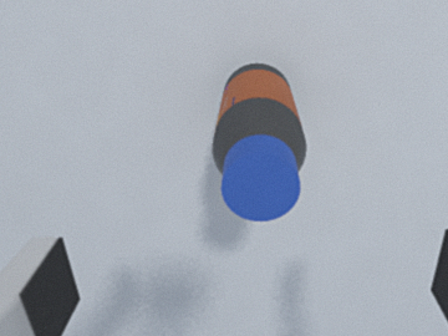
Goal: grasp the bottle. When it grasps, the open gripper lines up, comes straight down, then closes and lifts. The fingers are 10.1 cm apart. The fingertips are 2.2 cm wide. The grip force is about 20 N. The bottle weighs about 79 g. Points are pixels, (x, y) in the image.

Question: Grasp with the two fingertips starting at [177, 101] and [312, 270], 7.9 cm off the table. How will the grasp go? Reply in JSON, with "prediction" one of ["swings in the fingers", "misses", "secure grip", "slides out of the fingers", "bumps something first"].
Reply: {"prediction": "secure grip"}
